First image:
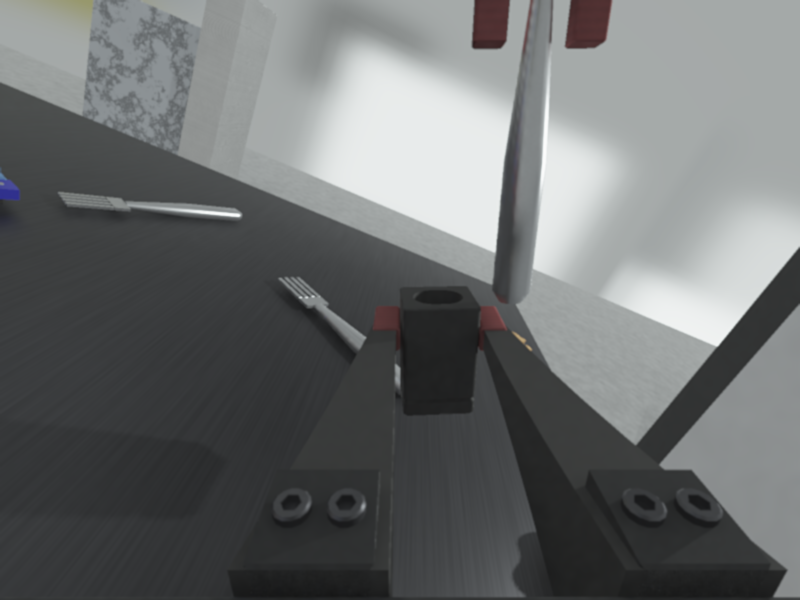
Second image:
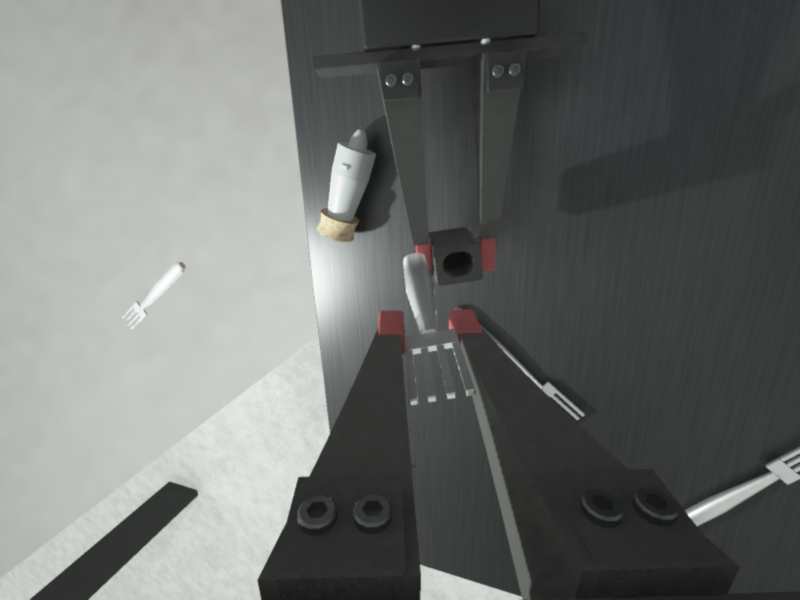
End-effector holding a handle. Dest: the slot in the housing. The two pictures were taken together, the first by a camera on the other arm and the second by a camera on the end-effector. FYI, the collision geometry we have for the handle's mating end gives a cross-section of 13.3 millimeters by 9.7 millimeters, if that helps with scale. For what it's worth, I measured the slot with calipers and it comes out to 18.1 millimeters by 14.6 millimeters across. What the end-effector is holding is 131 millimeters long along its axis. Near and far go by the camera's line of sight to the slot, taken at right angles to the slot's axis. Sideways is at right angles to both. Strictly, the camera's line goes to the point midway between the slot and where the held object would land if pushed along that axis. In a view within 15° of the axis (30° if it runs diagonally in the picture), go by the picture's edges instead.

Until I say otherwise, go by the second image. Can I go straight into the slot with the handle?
Not yet. Roll the handle 2 deg clockwise, as seen from its tail end. Move the handle 21.7 mm right and 13.2 mm farther from the camera. Then push it straight in.

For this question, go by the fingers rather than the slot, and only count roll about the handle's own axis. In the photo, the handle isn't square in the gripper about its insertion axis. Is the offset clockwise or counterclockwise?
Counterclockwise

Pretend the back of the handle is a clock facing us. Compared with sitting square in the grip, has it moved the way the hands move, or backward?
It has moved backward, 10°.
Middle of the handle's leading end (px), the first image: (509, 301)
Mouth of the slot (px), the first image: (438, 296)
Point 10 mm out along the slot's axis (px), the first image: (438, 270)
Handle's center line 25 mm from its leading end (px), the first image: (517, 230)
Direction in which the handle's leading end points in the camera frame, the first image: [-0.01, 0.94, 0.34]
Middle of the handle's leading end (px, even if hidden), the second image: (414, 259)
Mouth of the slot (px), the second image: (458, 264)
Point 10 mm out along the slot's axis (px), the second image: (461, 269)
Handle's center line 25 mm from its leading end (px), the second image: (417, 273)
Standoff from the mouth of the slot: 0.3 mm
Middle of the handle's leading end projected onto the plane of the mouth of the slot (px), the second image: (414, 259)
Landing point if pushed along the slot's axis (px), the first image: (509, 301)
